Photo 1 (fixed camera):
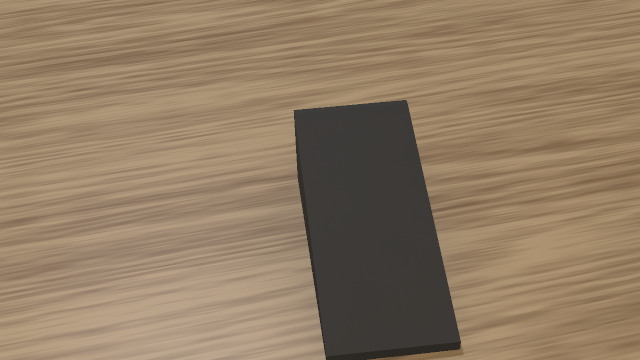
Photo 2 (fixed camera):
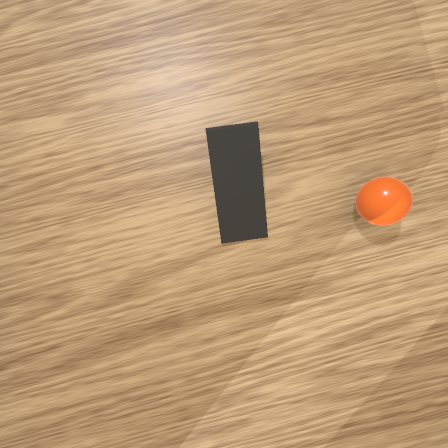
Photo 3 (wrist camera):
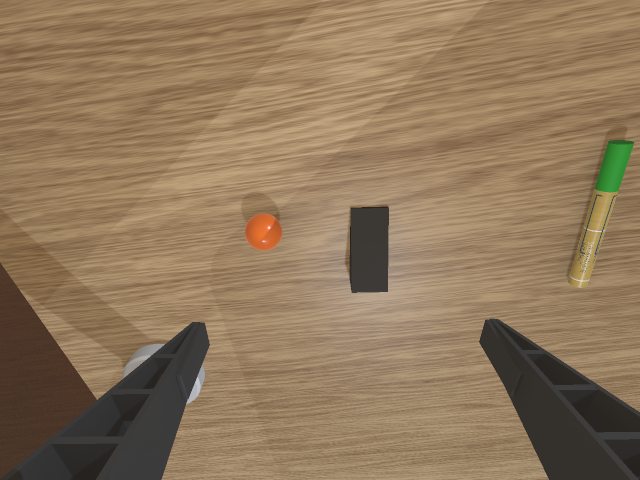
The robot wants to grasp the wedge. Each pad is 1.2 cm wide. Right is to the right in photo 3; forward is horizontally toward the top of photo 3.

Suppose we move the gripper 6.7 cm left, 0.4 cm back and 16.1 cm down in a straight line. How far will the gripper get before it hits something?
All the way
